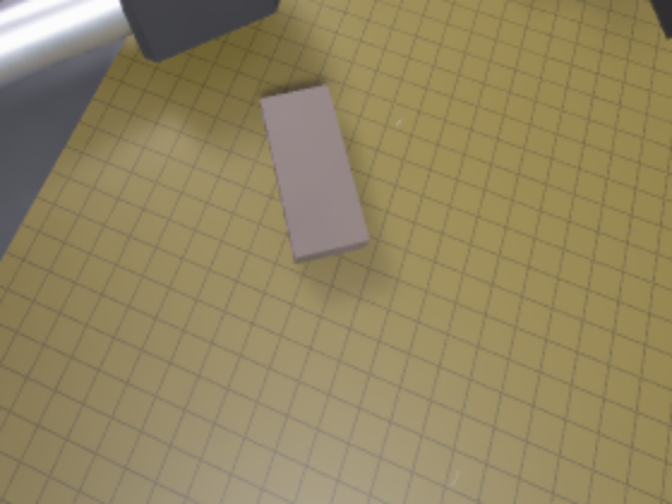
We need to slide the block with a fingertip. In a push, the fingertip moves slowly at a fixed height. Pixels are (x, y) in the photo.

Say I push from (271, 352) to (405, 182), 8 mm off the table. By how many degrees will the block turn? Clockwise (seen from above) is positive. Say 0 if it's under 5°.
-65
